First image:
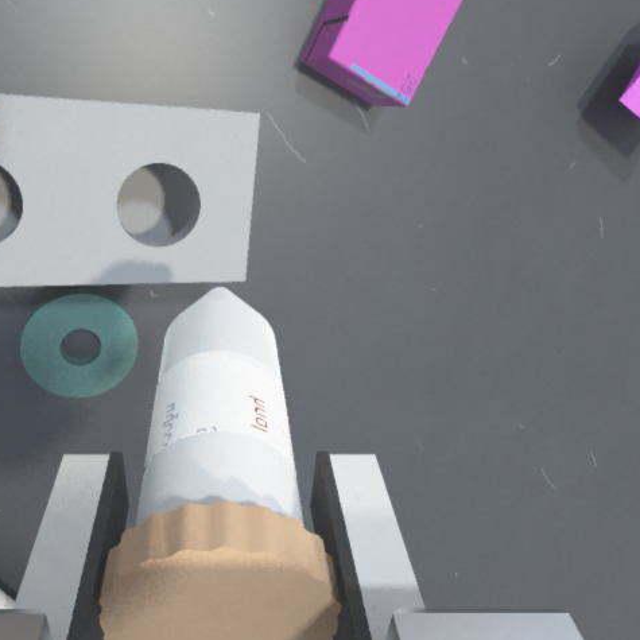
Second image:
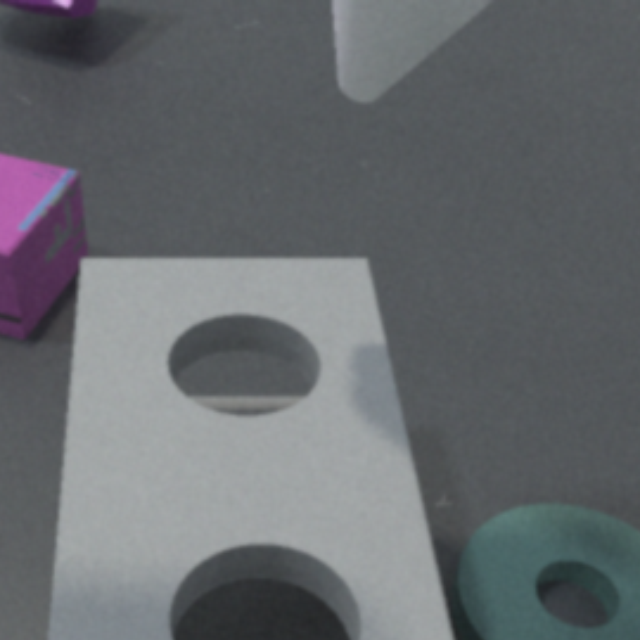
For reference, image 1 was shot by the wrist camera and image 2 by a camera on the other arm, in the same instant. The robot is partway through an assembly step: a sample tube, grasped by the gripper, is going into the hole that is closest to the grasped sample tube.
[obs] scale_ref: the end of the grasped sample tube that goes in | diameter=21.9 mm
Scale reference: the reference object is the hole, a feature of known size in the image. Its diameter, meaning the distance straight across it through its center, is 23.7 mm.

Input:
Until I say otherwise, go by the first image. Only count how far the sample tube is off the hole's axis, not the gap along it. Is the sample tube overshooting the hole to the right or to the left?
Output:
right
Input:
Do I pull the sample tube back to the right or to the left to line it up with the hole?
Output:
left
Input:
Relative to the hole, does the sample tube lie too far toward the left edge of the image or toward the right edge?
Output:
It lies too far toward the right edge.
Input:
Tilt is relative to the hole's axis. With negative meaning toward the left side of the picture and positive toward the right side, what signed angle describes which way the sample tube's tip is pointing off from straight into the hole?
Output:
+15°
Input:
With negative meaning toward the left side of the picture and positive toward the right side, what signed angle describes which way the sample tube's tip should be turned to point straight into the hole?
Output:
-15°
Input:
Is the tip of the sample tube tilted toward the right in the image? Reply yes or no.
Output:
yes
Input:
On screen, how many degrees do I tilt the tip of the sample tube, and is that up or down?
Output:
10°, down
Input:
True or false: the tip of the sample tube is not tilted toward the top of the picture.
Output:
False
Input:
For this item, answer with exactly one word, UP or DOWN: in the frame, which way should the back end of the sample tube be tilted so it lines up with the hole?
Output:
UP
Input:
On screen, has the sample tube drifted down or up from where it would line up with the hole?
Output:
Down
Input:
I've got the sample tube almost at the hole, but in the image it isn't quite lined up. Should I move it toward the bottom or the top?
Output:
top
